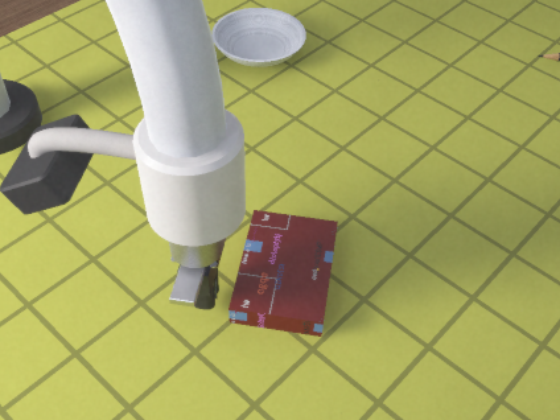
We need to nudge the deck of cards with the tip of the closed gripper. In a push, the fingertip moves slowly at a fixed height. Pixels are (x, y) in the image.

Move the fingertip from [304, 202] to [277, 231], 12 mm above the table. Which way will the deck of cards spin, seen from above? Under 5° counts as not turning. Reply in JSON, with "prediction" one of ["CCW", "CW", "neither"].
{"prediction": "CCW"}
